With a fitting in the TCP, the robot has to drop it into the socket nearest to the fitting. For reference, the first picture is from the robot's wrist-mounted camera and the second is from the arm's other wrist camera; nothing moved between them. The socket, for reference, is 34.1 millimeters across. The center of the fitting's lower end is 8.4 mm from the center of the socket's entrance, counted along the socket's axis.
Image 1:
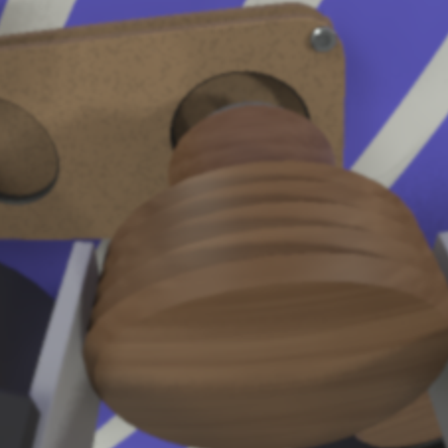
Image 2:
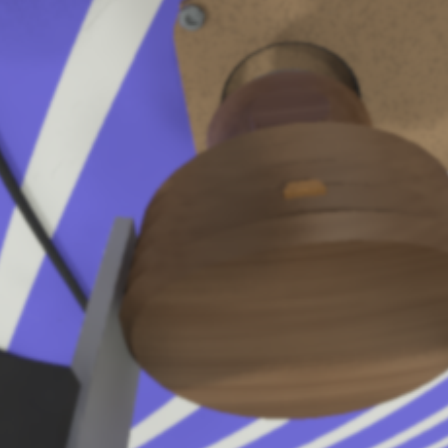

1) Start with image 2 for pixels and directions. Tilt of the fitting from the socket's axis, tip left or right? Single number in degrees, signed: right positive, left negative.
-0.5

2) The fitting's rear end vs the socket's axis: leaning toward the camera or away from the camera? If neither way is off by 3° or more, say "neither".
neither

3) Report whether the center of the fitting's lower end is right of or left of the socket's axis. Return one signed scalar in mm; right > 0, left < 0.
-1

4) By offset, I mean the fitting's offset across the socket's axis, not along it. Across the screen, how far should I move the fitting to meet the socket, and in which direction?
1 mm to the right

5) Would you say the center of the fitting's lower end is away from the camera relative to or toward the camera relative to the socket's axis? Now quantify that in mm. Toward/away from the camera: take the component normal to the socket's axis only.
1 mm toward
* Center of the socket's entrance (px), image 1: [241, 136]
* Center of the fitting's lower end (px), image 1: [249, 156]
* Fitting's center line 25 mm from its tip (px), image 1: [258, 227]
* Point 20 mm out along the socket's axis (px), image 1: [247, 185]
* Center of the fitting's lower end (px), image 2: [287, 123]
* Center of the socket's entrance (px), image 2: [291, 106]
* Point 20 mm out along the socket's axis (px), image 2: [297, 153]
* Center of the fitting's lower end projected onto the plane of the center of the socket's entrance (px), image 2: [285, 105]
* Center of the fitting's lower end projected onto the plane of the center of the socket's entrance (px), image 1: [247, 137]

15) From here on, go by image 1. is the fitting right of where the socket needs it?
yes
